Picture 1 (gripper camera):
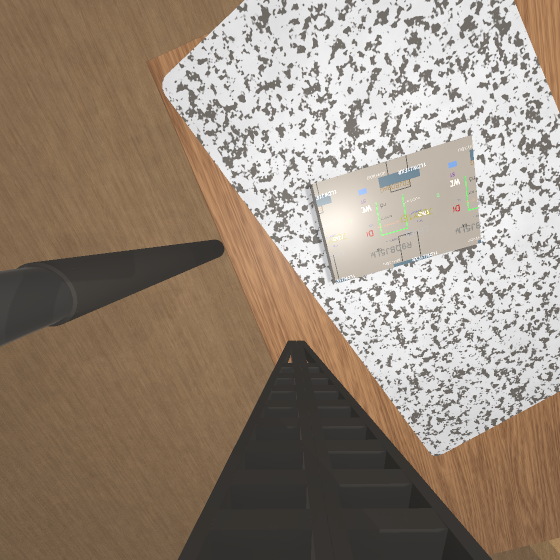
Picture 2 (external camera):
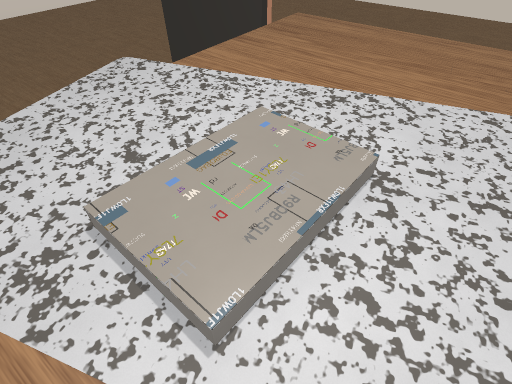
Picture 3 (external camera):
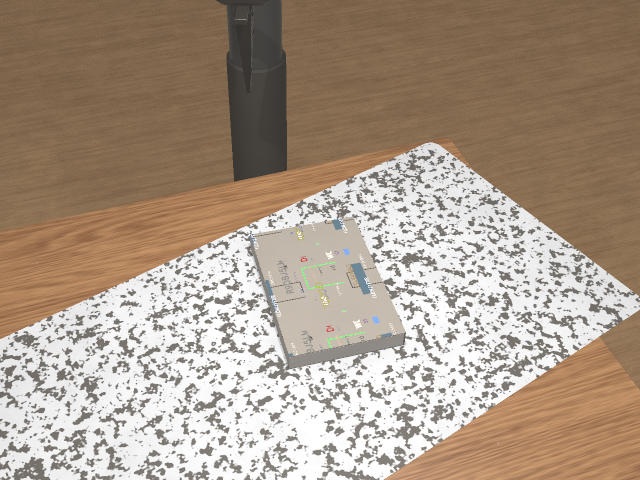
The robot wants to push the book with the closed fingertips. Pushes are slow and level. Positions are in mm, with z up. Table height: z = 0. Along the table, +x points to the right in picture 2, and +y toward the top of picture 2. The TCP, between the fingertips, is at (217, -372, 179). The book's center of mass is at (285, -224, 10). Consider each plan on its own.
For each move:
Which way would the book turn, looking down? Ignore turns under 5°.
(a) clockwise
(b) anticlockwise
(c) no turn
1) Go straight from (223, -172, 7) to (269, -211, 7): c
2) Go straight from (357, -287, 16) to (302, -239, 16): c
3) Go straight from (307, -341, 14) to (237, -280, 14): a
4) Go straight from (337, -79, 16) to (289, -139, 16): b
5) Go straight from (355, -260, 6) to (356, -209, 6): b
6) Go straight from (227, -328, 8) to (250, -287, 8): c
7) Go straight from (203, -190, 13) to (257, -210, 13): c
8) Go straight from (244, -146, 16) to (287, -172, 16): a
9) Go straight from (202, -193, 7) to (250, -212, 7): c
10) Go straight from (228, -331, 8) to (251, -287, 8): c
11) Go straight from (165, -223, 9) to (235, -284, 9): b
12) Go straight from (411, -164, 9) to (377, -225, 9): a
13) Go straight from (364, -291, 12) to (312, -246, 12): c
